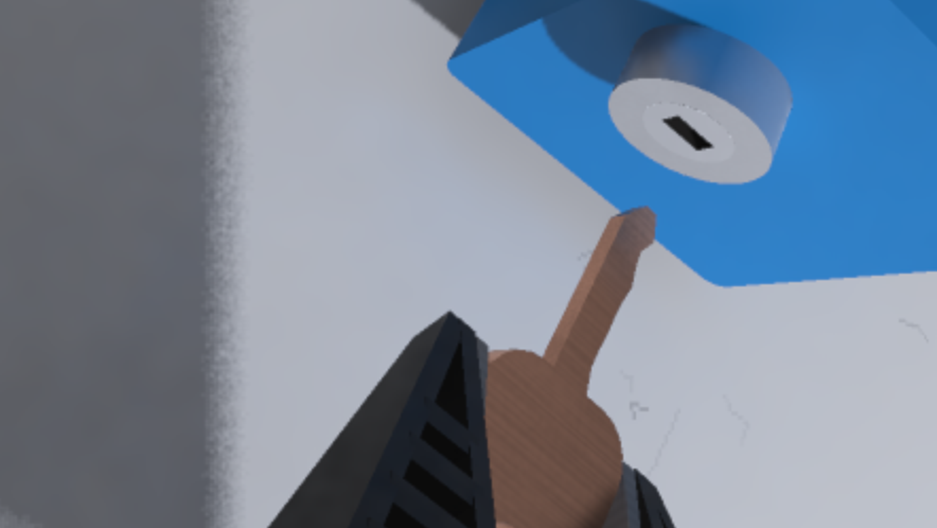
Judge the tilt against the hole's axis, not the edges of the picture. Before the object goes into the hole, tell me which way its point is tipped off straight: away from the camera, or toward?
Away
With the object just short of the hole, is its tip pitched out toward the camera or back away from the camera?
Back away from the camera
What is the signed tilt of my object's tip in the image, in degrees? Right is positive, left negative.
2°
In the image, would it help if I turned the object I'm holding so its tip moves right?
No
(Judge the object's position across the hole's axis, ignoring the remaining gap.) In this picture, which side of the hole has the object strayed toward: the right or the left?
It has strayed toward the left.
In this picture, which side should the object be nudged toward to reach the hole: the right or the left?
It should be nudged toward the right.
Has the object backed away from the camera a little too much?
Yes
